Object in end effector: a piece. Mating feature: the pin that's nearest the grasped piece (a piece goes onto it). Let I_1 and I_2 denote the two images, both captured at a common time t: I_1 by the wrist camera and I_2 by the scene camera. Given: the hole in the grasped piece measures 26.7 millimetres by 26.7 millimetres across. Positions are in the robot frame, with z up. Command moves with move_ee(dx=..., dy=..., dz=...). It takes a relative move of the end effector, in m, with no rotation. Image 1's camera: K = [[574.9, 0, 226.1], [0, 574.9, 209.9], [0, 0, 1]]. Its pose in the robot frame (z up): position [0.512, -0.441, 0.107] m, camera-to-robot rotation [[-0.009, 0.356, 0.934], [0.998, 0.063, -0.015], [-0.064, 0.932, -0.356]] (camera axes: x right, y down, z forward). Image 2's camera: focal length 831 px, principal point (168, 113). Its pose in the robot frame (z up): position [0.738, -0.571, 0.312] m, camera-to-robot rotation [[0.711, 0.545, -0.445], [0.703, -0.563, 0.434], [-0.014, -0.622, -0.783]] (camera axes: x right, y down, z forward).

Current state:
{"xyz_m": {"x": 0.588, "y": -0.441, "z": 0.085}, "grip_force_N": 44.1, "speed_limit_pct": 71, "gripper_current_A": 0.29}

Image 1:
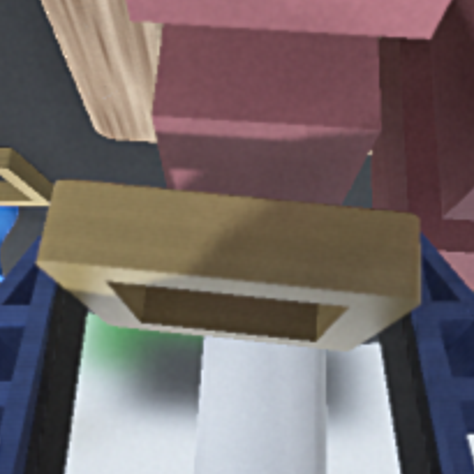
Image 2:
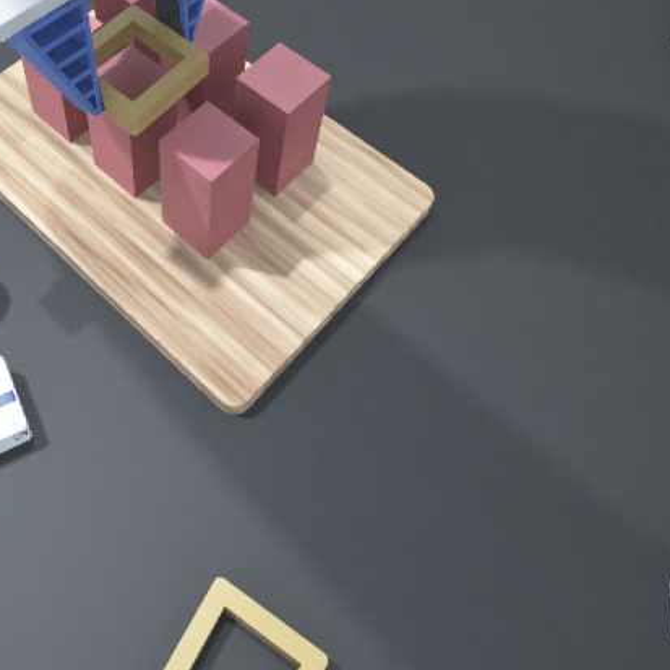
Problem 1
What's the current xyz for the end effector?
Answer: {"x": 0.588, "y": -0.441, "z": 0.085}
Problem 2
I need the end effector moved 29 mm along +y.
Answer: move_ee(dx=0.000, dy=0.029, dz=0.000)
